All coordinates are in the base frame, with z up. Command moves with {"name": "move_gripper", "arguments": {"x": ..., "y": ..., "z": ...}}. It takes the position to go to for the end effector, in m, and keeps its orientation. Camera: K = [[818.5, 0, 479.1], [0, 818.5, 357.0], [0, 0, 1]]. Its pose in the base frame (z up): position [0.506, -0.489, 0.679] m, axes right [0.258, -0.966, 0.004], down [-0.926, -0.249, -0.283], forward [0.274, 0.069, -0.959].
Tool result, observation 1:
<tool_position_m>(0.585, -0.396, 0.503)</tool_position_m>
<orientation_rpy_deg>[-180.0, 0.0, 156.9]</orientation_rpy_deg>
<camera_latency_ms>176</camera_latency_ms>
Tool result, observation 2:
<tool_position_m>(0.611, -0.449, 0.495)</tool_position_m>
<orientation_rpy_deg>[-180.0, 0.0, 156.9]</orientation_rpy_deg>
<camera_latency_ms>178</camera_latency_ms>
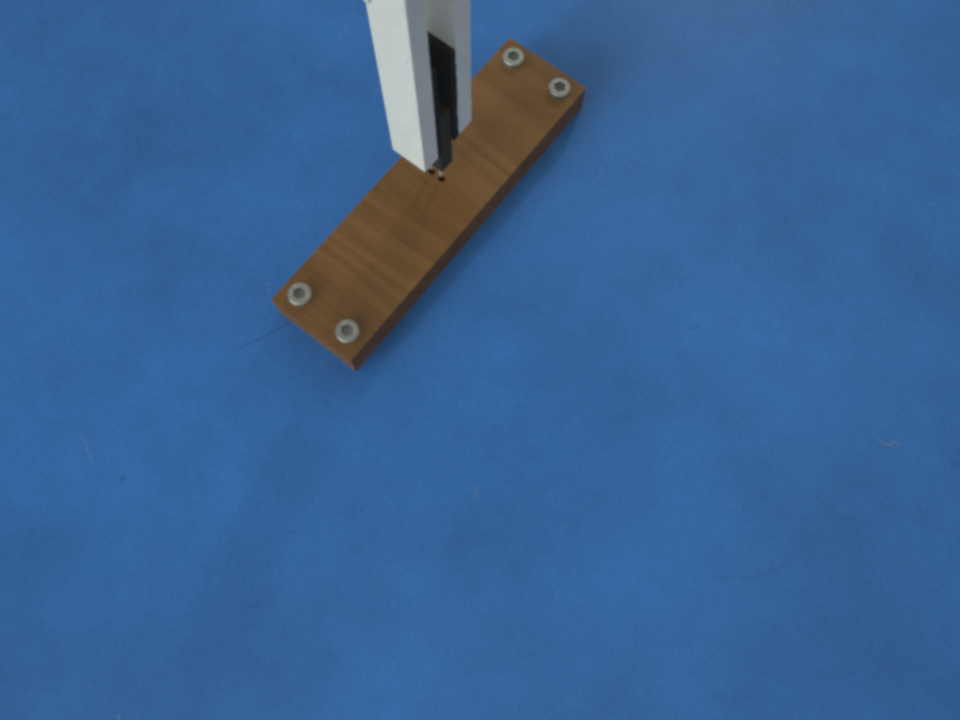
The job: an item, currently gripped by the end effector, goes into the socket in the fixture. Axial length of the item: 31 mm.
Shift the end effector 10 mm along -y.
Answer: {"name": "move_gripper", "arguments": {"x": 0.611, "y": -0.459, "z": 0.495}}
